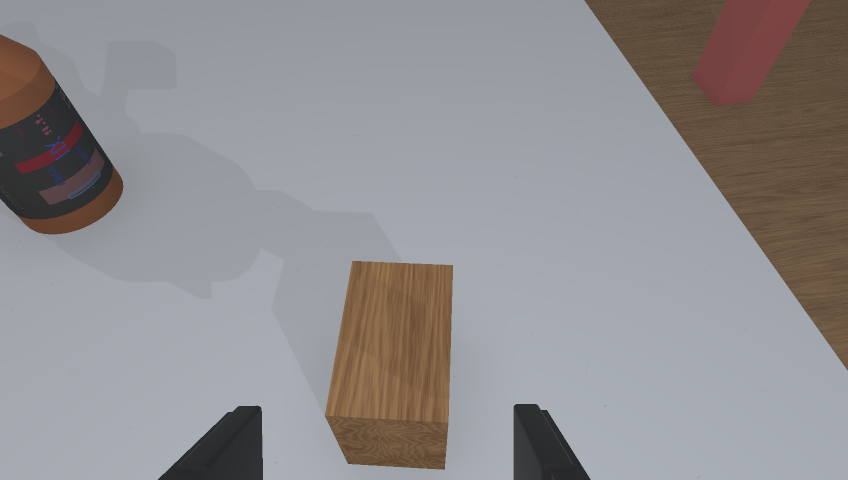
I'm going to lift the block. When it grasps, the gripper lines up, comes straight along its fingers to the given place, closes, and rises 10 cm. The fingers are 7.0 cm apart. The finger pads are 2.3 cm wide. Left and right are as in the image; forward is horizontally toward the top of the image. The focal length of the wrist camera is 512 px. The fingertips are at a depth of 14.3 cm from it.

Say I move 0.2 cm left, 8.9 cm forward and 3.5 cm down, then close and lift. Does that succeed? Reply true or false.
true

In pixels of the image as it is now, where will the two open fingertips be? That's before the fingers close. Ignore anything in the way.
(317, 263) and (476, 261)
